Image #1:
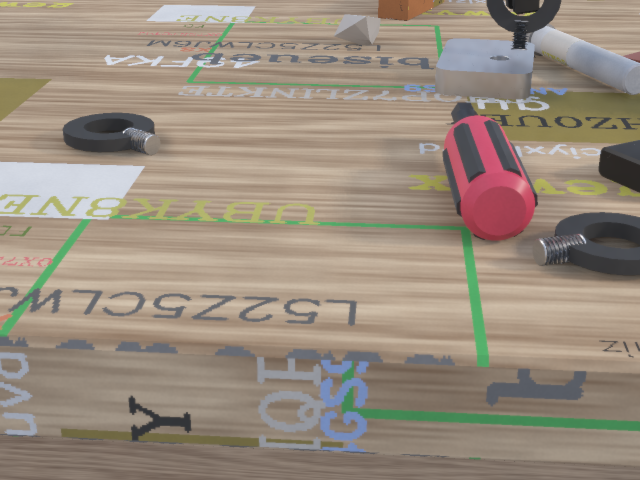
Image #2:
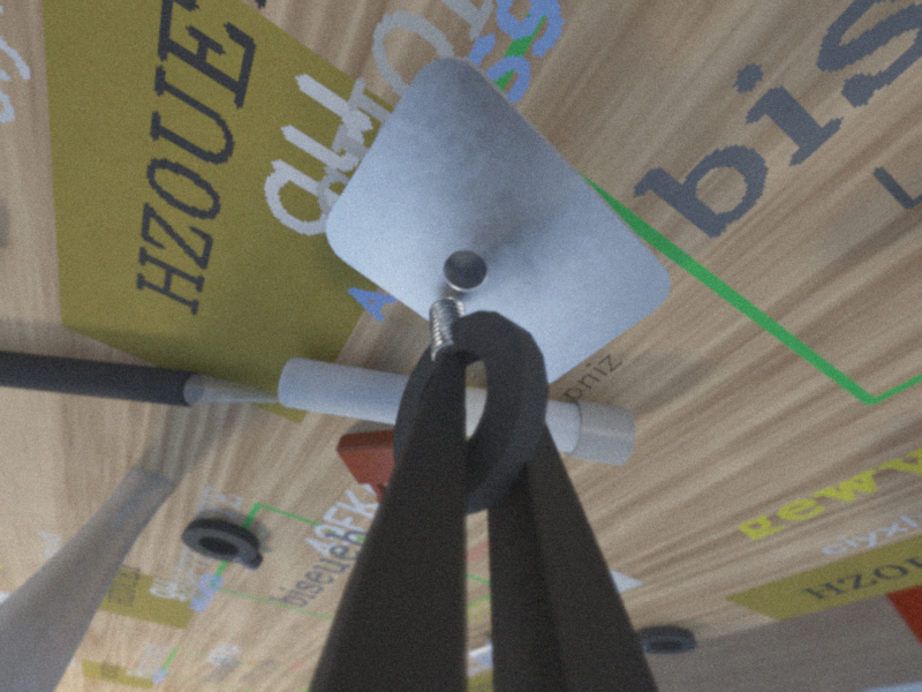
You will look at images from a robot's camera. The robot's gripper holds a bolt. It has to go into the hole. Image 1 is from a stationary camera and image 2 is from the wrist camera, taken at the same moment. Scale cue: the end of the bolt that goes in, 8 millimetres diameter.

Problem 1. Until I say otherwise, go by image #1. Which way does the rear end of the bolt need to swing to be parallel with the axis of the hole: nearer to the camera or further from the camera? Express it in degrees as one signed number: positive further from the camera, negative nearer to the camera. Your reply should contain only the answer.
-14

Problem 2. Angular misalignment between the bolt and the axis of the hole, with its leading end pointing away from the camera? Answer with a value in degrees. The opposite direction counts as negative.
-14

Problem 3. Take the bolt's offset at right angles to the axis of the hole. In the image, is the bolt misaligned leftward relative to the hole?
No

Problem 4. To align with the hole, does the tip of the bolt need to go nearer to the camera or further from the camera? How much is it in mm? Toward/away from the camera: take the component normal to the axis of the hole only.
1.8 mm nearer

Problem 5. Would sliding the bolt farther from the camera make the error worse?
Yes

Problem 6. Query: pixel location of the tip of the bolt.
[518, 50]

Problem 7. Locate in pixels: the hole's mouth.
[499, 57]

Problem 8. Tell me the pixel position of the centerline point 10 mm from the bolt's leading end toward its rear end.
[520, 27]

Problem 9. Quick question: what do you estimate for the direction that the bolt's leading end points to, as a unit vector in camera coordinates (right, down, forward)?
[-0.06, 0.98, 0.19]

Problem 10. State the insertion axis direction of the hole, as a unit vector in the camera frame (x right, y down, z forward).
[0.00, 0.91, 0.41]

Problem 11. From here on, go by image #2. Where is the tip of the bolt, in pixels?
[446, 310]

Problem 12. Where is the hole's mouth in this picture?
[465, 271]

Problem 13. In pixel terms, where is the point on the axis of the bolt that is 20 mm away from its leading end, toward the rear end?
[456, 386]

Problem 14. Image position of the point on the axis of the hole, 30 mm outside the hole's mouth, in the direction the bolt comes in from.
[453, 367]

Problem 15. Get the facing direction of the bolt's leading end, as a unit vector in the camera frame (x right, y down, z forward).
[-0.11, -0.73, 0.68]

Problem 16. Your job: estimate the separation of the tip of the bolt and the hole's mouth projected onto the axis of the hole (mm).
3.5

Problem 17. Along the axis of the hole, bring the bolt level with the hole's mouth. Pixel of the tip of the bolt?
[448, 301]

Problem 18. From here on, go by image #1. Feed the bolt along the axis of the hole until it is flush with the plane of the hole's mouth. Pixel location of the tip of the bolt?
[518, 57]
